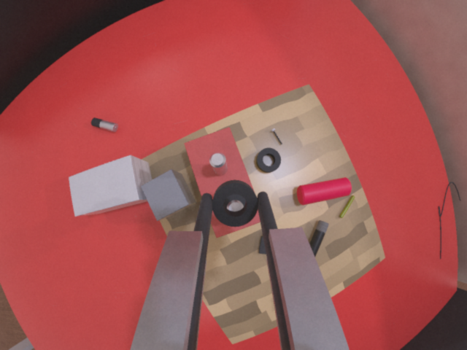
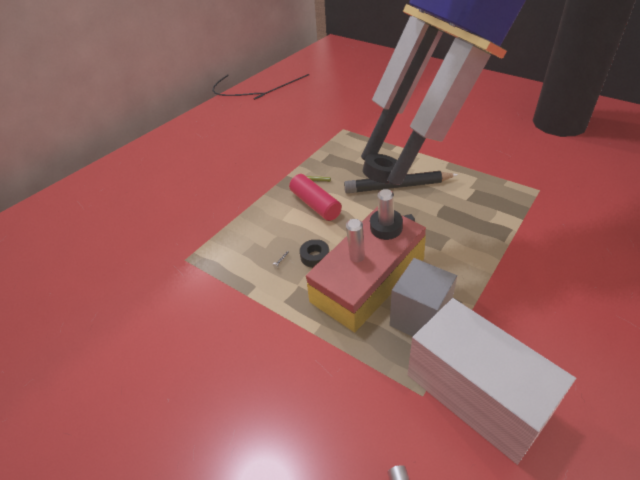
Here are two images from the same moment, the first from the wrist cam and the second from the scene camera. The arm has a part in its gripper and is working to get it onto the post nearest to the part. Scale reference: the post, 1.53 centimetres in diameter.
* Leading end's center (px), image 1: [234, 200]
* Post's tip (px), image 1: [235, 208]
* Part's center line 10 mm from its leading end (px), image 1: [235, 205]
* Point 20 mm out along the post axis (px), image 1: [235, 208]
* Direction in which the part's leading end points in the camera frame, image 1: [-0.03, -0.17, 0.99]
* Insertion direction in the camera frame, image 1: [0.01, 0.17, 0.99]
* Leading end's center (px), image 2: [380, 173]
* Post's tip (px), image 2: [385, 193]
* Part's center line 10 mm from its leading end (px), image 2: [383, 164]
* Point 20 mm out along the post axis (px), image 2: [385, 176]
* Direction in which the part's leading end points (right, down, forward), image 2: [-0.17, 0.80, 0.58]
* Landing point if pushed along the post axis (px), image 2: [381, 195]
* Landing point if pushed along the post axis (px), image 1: [234, 202]
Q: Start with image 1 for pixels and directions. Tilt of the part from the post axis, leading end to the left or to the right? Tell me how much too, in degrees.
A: 2.1° left
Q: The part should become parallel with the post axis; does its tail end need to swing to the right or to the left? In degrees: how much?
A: 2.1° left
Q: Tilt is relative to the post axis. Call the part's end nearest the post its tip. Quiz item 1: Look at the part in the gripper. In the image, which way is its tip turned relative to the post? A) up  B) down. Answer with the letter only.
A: A
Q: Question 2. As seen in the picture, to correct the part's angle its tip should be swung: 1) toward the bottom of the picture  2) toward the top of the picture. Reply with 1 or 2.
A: 1
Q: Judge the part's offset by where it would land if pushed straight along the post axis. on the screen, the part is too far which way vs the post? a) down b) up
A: b
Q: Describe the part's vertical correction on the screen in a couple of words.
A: Move it down
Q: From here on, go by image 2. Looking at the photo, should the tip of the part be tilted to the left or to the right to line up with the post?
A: To the right.
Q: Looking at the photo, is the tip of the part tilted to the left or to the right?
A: To the left.
